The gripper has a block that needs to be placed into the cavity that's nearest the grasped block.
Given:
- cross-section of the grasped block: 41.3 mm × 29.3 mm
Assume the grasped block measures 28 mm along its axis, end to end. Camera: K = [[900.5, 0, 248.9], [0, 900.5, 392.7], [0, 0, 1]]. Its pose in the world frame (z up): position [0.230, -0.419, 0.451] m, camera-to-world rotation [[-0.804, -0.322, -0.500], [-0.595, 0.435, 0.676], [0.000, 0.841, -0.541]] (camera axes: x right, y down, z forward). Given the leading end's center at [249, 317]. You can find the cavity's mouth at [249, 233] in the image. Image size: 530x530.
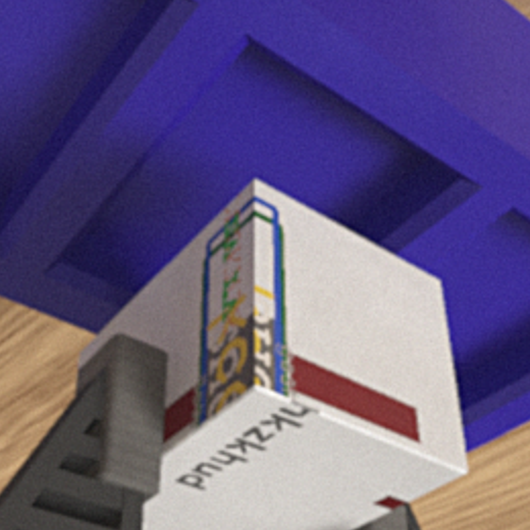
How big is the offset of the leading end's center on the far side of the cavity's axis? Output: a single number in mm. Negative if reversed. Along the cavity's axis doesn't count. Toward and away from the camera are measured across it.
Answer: 0.0
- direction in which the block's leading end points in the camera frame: [0.00, -0.84, 0.54]
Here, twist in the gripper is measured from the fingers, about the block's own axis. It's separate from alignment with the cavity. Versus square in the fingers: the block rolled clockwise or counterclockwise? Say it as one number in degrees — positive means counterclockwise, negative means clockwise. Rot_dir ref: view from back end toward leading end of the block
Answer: 0
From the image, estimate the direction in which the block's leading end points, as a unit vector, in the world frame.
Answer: [0.00, 0.00, -1.00]
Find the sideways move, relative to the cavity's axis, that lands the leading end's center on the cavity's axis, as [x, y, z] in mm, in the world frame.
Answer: [0.0, 0.0, 0.0]
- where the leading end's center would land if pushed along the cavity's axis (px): [249, 233]
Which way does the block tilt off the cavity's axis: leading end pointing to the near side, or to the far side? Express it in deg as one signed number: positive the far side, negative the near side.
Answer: 0
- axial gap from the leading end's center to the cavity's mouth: 15.1 mm
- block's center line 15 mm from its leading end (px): [249, 412]
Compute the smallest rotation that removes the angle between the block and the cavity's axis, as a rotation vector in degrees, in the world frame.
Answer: [0, 0, 0]
